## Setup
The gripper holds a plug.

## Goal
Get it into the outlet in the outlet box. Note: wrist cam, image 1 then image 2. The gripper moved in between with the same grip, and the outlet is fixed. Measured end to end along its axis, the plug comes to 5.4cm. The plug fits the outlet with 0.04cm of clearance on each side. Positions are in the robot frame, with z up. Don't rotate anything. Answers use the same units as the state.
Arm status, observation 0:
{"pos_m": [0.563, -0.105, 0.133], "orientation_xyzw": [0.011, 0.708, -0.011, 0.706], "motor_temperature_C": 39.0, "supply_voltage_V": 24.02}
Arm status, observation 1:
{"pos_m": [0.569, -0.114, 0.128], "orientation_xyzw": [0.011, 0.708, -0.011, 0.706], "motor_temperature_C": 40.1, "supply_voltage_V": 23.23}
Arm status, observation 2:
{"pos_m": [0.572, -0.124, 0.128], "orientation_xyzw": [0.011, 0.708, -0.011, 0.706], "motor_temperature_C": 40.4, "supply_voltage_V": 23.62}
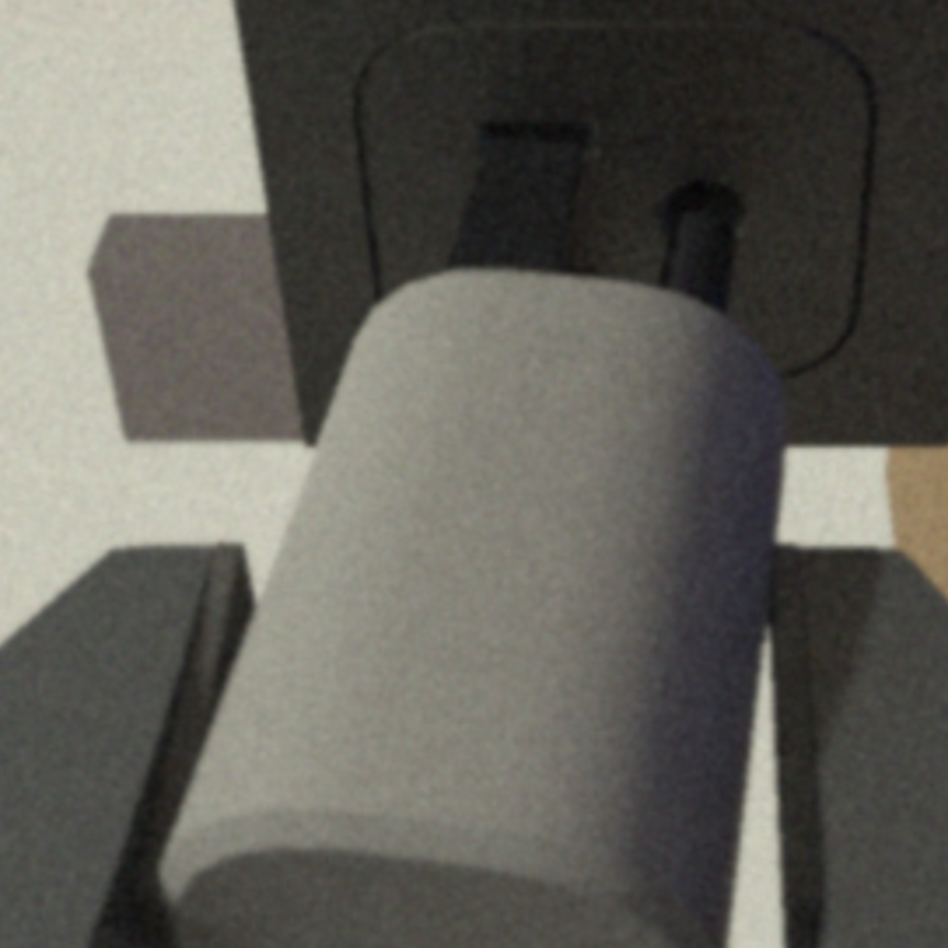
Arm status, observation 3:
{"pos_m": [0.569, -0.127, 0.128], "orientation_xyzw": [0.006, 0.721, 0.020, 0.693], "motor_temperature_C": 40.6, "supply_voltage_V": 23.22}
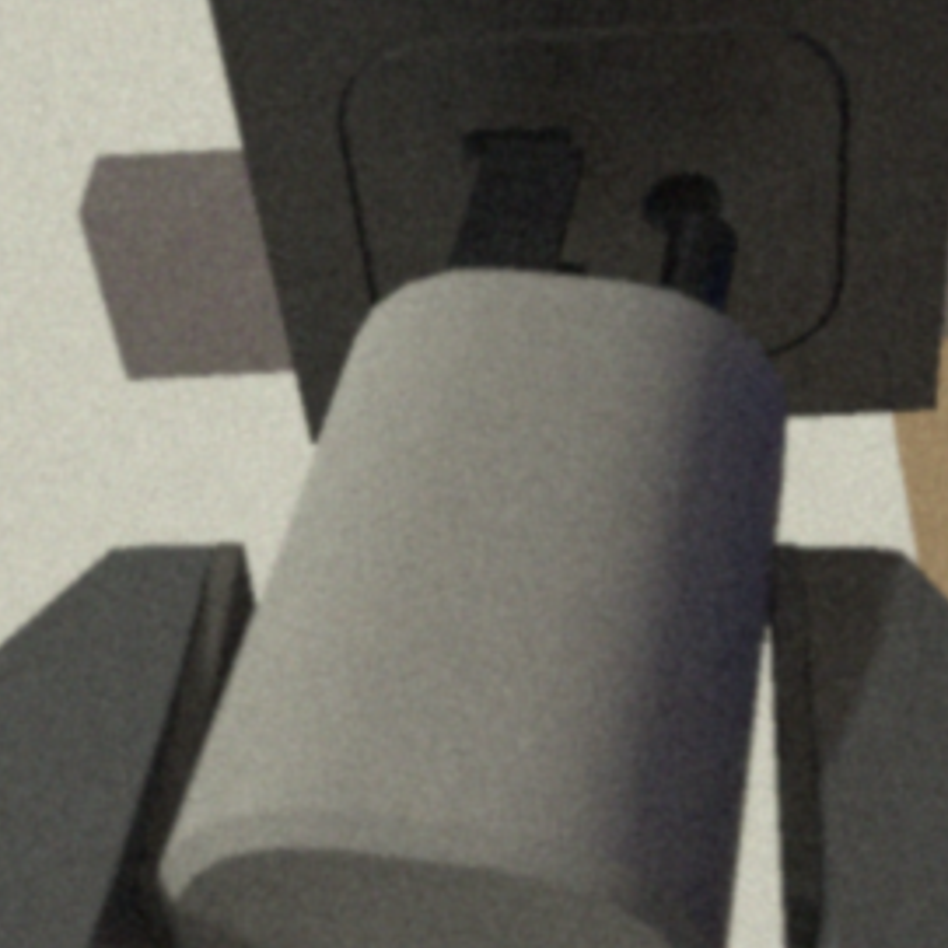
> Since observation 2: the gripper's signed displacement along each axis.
[-0.003, -0.003, 0.000]
